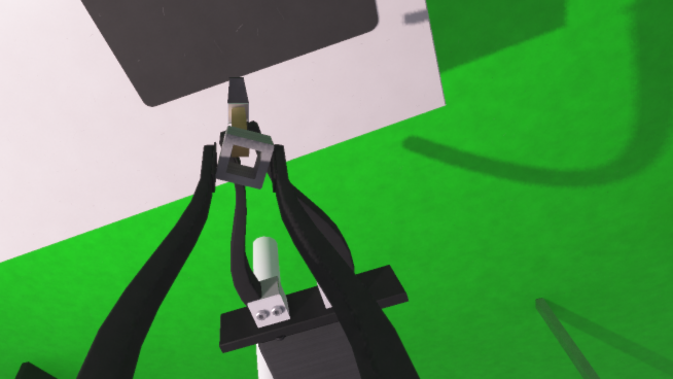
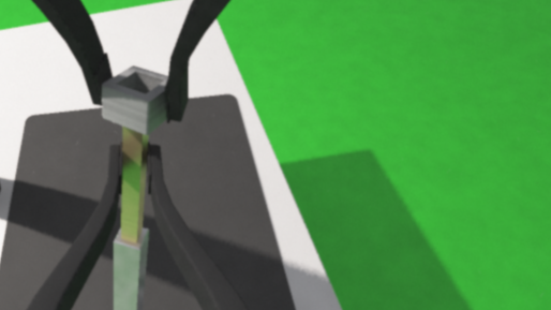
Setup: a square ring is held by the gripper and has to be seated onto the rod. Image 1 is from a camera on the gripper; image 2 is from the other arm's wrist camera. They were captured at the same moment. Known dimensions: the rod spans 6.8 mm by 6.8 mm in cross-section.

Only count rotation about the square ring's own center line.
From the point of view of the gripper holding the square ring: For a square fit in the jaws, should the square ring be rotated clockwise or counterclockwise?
Counterclockwise
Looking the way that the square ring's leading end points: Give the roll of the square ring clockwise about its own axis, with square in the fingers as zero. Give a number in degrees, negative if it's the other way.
15
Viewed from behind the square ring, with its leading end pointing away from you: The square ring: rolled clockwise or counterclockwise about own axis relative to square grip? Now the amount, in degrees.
Clockwise, 15°
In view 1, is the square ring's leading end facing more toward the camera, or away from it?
Away
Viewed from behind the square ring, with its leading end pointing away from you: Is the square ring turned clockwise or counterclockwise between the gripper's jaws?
Clockwise
